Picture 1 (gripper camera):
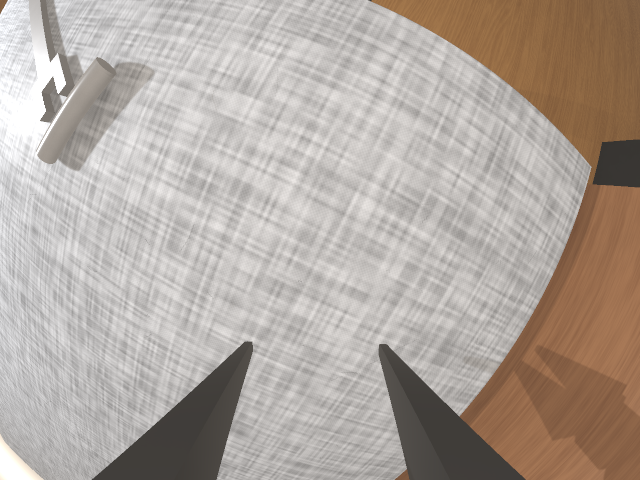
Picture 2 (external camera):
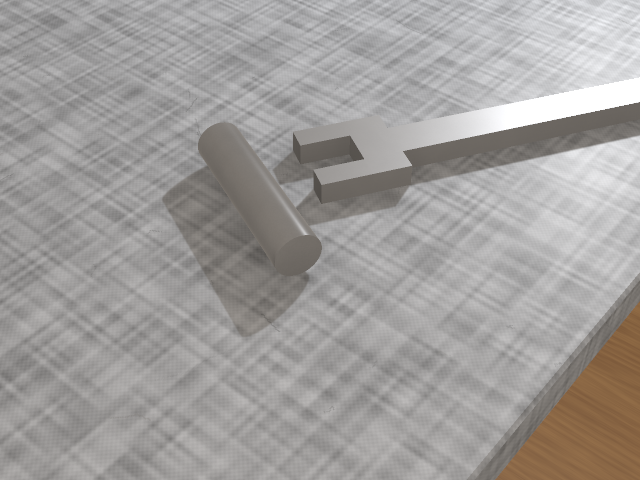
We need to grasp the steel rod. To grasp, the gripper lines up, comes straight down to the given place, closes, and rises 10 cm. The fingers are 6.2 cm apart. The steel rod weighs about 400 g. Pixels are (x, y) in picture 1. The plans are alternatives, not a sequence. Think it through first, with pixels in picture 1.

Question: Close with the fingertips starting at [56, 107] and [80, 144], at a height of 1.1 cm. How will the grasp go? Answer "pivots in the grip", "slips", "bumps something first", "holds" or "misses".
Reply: Way in: clear.
The fingers overlap it by 1.5 cm from their tips.
Width at the pads: 2.4 cm
Once gripped, the pads press on it head-on.
Weight: about 400 g
Center of mass: [72, 111], 1.3 cm horizontally from the middle of where it's gripped
The pads can hold that.
Answer: holds

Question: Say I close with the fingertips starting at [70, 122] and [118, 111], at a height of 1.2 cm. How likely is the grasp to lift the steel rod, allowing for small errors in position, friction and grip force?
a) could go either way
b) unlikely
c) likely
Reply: Way in: a finger hits the steel rod at [58, 118].
Answer: b

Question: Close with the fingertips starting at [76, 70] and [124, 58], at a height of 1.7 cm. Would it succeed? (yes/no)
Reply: Way in: clear.
The fingers overlap it by 0.9 cm from their tips.
They meet a corner or a slope.
That's too steep for friction to hold.
Answer: no

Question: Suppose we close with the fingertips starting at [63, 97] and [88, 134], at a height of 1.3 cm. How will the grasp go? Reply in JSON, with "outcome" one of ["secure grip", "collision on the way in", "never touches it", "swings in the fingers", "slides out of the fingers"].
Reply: Way in: clear.
The fingers overlap it by 1.2 cm from their tips.
Width at the pads: 2.5 cm
Once gripped, the pads press on it about 5° from head-on.
Weight: about 400 g
Center of mass: [72, 111], 0.1 cm horizontally from the middle of where it's gripped
The pads can hold that.
Answer: {"outcome": "secure grip"}
